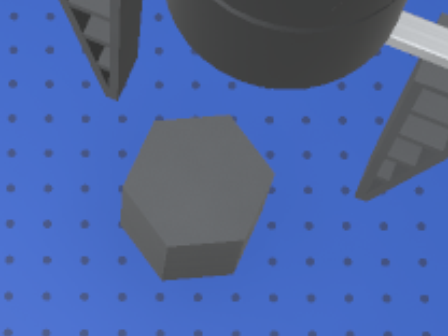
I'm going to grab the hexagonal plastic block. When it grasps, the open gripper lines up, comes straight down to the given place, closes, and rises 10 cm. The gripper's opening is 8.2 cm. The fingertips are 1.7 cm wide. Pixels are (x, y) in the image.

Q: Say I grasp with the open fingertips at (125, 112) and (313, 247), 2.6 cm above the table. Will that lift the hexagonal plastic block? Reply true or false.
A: true
